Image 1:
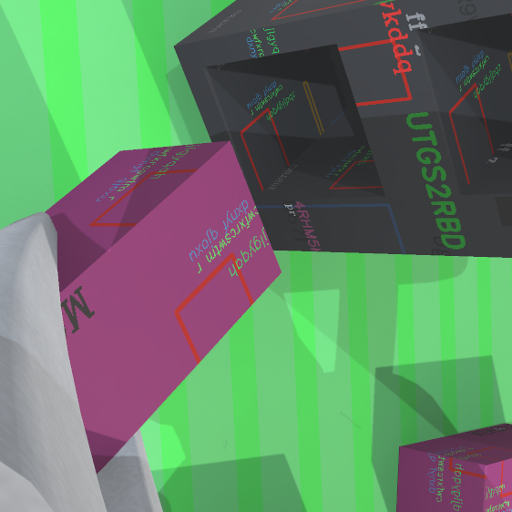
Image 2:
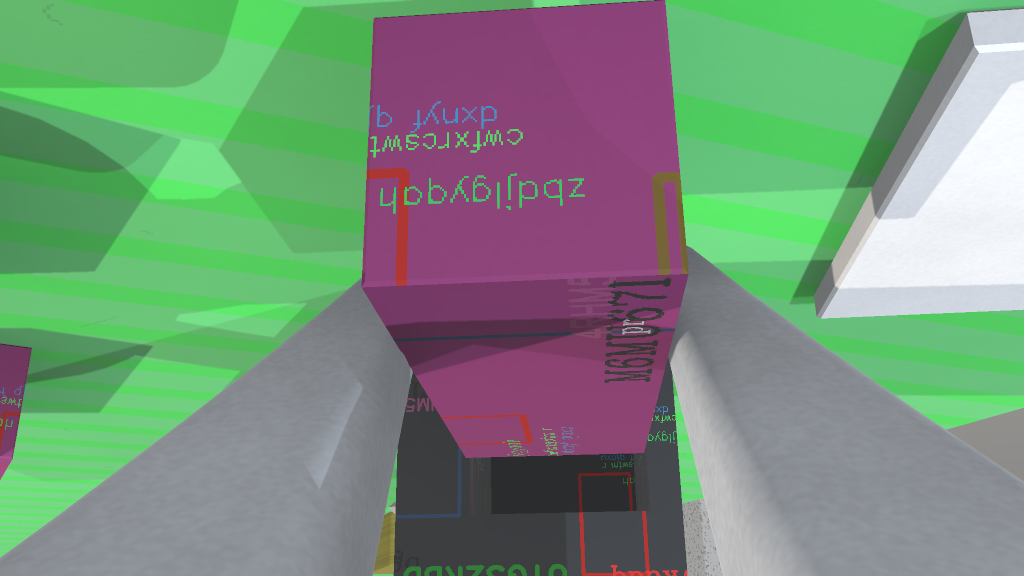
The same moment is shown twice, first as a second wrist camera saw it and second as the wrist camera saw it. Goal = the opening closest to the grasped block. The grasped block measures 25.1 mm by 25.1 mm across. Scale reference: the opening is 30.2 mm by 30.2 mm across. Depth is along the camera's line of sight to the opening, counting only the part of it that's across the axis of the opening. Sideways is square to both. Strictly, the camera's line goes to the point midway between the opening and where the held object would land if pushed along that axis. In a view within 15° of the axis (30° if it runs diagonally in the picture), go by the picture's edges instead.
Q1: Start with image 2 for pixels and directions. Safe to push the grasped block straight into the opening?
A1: Yes. It's lined up and straight, so slide it straight in.
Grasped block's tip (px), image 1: (199, 208)
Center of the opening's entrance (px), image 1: (290, 129)
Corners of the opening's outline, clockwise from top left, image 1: (202, 67), (336, 43), (385, 196), (253, 199)
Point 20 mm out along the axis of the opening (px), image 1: (231, 184)
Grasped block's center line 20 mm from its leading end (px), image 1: (129, 274)
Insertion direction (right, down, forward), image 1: [0.65, -0.56, 0.52]
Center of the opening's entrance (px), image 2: (556, 424)
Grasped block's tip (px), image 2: (551, 370)
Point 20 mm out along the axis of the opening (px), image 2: (553, 393)
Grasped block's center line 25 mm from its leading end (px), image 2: (544, 313)
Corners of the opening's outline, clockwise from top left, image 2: (470, 344), (639, 338), (650, 510), (469, 514)
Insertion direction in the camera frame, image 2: [0.08, 0.36, 0.93]
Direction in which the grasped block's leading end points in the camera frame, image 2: [0.09, 0.36, 0.93]
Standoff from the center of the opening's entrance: 28.2 mm
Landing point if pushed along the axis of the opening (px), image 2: (557, 417)
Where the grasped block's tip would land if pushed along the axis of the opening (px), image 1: (285, 129)
